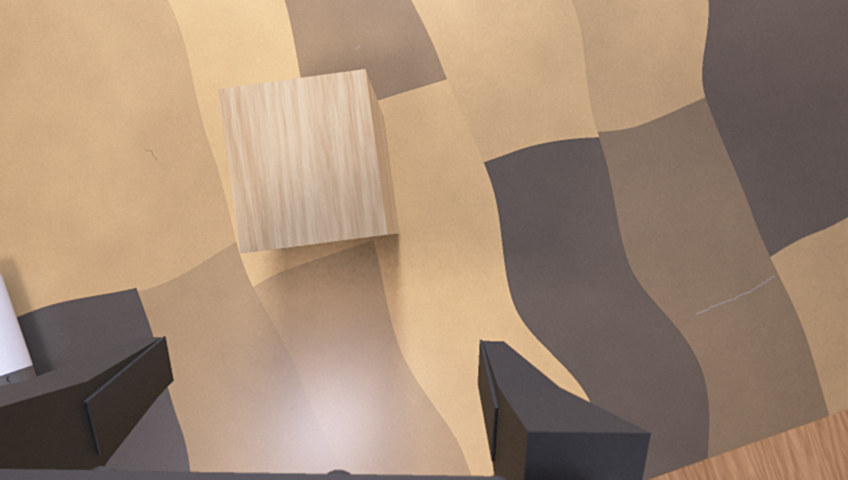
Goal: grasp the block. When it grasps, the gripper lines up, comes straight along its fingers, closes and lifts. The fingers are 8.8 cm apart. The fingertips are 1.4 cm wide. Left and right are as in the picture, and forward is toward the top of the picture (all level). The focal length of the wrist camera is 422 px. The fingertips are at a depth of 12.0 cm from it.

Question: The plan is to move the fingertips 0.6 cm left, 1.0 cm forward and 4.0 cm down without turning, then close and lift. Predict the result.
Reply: The fingers miss it, and close on air.
